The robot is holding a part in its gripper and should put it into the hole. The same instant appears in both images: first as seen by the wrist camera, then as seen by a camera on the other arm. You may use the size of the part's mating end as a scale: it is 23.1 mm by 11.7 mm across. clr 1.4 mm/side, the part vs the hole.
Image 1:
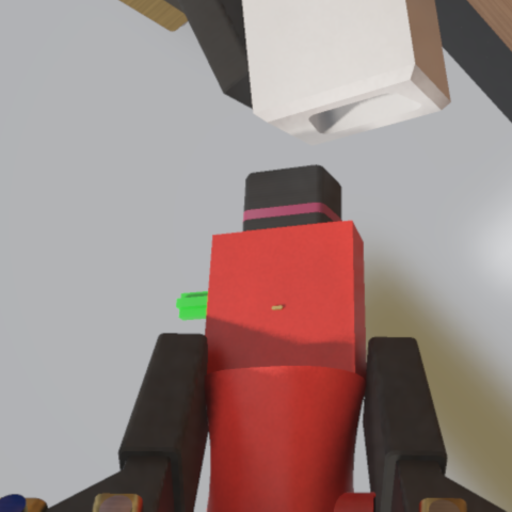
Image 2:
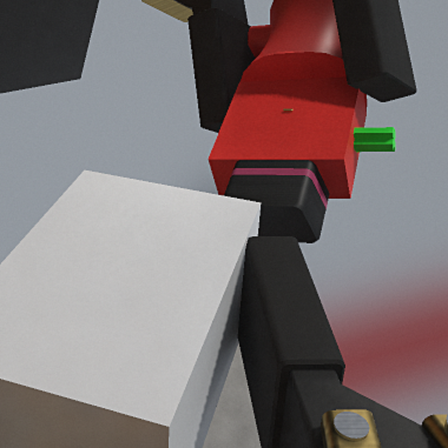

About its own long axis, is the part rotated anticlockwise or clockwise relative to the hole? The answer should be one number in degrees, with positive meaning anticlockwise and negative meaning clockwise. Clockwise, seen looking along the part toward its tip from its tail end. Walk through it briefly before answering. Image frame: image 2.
Across its tip, its midline runs from x=218, y=222 to x=312, y=225
Matched to the hole, that would run from x=217, y=214 to x=313, y=233
So it's rolled about 13° clockwise
=> -13
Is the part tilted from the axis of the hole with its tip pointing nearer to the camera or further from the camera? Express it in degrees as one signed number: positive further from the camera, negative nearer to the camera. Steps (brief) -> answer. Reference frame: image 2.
Tip at x=264, y=223
50 mm back along its center line: x=303, y=94
If it were straight, that would be at x=298, y=133
The difference has a component of 39.9 px nearer to the camera
At about 3.33 px/mm, that's 39.9 / 3.33 = 12.0 mm
Its tail end leans asin(12.0 / 50) = 14° that way, so its tip points further from the camera
=> 14
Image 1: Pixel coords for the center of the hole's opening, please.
x=360, y=113
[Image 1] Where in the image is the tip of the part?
x=290, y=179
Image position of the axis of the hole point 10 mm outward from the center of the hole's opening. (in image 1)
x=366, y=155
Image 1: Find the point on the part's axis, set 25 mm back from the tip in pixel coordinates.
x=287, y=278
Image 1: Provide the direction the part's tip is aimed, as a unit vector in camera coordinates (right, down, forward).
[0.01, -0.91, 0.42]
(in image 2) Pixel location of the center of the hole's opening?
x=163, y=230
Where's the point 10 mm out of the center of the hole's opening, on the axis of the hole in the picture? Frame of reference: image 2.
x=177, y=207
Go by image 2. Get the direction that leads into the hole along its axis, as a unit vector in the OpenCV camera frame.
[-0.33, 0.40, -0.85]
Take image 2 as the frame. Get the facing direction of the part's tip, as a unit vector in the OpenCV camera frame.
[-0.33, 0.62, -0.72]
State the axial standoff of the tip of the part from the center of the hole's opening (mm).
11.1
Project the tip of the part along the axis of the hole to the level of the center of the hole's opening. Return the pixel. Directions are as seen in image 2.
x=254, y=250
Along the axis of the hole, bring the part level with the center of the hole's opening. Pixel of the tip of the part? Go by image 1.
x=285, y=135
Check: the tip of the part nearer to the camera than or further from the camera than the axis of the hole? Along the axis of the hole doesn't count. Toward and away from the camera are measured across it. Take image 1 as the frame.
further
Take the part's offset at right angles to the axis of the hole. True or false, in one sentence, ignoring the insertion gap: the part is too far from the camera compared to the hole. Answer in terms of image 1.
True, it is too far from the camera.
